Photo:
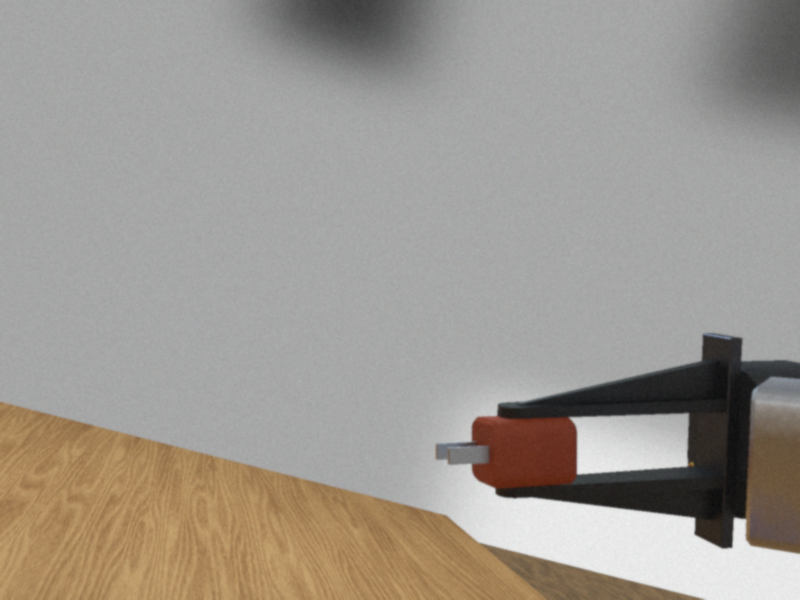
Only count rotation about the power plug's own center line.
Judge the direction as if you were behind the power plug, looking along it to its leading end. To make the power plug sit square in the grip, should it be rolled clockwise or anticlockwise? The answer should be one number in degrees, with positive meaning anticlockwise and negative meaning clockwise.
4
